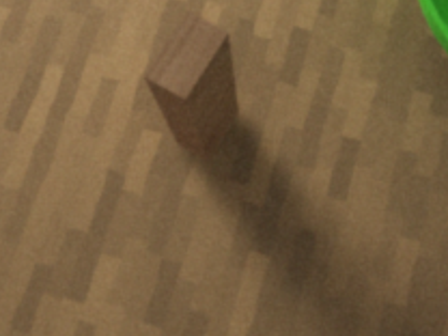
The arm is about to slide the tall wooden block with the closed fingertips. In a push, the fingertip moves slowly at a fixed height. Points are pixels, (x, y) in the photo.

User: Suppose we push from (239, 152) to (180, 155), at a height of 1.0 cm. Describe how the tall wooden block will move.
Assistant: It slides, and turns clockwise by about 40° (seen from above).
